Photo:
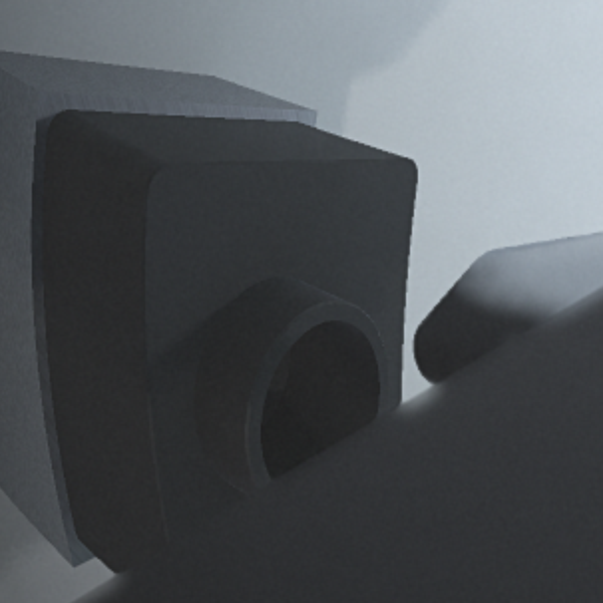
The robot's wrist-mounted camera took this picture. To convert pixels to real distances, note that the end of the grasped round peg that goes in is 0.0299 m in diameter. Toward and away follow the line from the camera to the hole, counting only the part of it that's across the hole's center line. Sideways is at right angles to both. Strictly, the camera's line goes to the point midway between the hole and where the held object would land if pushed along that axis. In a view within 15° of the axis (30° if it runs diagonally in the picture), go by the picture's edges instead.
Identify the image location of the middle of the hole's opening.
[324, 414]

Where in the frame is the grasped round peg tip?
[436, 351]

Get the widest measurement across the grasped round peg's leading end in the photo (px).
70

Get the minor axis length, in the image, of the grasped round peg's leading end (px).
45

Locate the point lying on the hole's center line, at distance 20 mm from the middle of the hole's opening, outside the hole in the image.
[420, 459]

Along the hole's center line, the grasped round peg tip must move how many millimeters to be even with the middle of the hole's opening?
13 mm

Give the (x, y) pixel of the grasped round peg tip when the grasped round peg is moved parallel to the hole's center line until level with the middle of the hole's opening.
[380, 328]

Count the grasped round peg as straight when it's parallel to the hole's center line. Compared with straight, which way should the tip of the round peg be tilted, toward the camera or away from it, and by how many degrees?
Toward the camera, 17°

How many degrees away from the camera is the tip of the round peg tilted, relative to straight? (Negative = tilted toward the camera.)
17°

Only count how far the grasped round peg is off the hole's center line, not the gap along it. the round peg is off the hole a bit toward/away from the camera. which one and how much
away, 8 mm

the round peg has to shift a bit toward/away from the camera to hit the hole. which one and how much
toward, 8 mm

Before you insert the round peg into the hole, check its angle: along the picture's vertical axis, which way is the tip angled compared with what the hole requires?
Down

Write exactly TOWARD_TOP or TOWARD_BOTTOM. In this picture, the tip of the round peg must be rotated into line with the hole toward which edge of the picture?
TOWARD_TOP
